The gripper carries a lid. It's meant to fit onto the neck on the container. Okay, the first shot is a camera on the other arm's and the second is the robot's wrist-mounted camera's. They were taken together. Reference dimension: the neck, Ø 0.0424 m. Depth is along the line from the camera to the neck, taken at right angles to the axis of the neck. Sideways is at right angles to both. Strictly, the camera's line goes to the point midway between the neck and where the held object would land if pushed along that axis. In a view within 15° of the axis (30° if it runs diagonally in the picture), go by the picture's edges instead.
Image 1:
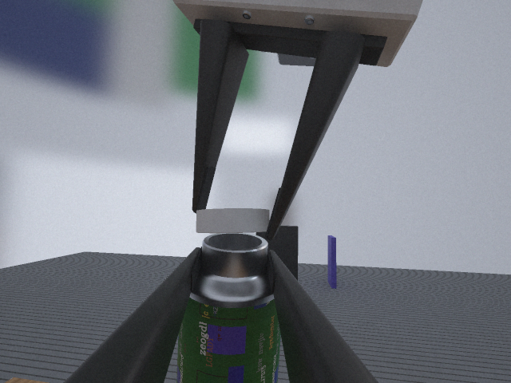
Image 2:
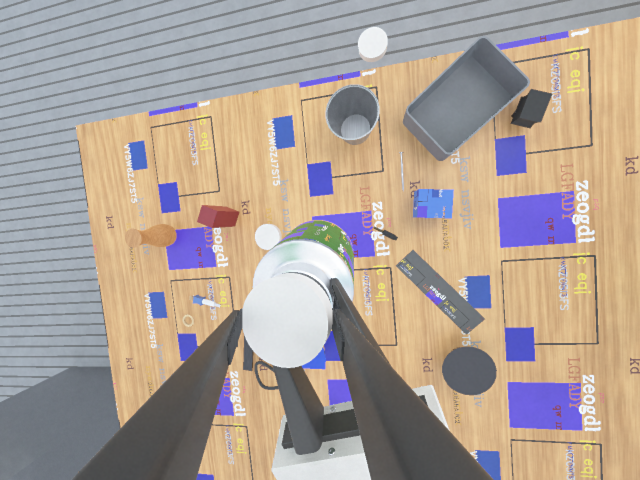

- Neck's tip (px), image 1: [235, 240]
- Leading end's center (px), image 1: [233, 231]
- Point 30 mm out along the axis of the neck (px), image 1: [238, 194]
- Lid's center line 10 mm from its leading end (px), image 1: [233, 215]
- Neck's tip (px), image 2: [295, 305]
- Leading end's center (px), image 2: [291, 314]
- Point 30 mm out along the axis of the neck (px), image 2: [282, 334]
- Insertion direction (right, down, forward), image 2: [0.11, -0.22, 0.97]
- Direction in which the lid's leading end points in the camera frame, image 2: [0.23, -0.03, 0.97]
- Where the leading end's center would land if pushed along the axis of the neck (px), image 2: [294, 309]
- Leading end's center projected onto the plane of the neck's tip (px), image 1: [232, 241]
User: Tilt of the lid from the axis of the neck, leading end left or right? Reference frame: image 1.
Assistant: Right
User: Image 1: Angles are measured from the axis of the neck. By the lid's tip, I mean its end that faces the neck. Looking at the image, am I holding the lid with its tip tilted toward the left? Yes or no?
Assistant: No
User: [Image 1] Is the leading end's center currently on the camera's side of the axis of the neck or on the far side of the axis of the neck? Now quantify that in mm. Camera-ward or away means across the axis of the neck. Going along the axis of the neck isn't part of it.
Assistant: 2 mm to the camera's side
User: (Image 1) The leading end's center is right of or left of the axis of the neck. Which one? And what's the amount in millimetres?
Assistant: 2 mm left
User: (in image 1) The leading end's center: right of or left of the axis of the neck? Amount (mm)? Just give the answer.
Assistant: 2 mm left
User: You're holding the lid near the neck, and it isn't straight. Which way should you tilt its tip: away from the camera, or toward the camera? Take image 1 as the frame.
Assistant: away
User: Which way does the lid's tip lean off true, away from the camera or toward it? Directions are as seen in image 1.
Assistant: Toward
